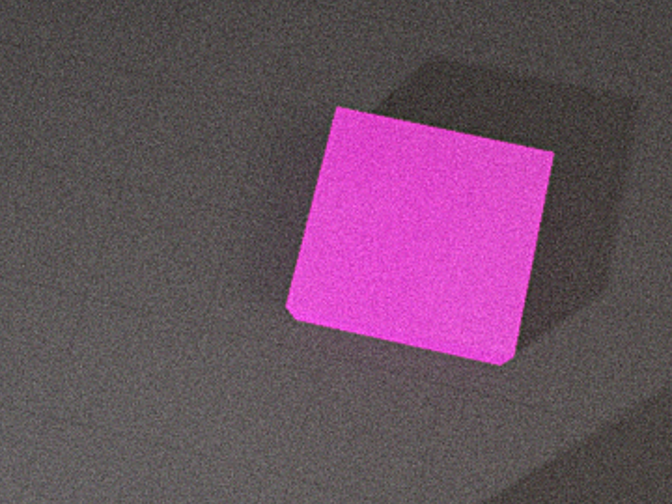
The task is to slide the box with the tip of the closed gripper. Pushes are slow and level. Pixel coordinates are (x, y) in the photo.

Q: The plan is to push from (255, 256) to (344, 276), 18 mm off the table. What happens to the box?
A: It slides, and turns counterclockwise by about 10° (seen from above).
